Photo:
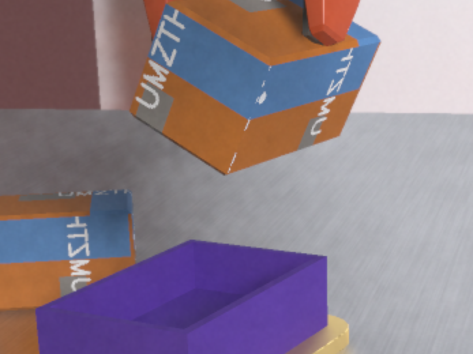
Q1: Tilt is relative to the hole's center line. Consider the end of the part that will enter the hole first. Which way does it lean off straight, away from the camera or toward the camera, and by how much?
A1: Away from the camera, 14°

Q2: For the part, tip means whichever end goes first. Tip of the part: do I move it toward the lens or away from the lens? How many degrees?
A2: Toward the lens, 14°

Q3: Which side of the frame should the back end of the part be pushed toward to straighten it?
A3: Left

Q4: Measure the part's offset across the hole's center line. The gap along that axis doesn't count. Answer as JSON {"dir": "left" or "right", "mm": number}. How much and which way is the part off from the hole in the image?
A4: {"dir": "right", "mm": 11.6}

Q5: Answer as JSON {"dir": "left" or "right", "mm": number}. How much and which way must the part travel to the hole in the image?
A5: {"dir": "left", "mm": 11.6}

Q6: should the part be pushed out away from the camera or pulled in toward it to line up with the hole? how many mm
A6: pulled in toward the camera, 2.3 mm

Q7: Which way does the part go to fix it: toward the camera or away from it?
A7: Toward the camera, 2.3 mm.

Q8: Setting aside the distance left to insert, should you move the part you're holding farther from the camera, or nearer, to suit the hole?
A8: Nearer
